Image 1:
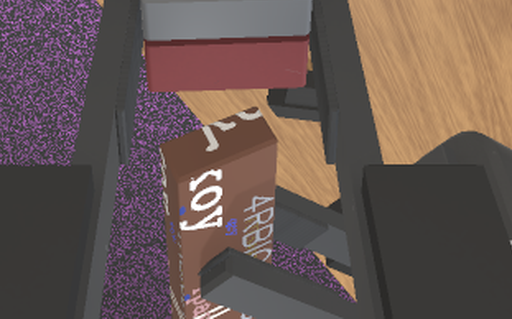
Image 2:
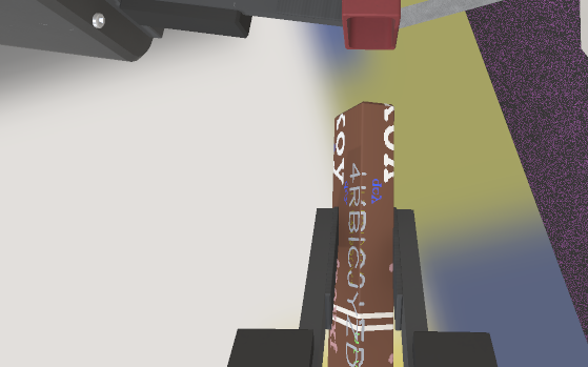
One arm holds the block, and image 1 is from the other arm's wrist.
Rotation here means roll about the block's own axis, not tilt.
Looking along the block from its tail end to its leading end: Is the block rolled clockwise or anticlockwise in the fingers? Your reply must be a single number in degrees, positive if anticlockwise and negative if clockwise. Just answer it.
-22.7
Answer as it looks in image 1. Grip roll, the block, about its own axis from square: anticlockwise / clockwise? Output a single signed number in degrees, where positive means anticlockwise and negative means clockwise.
22.7
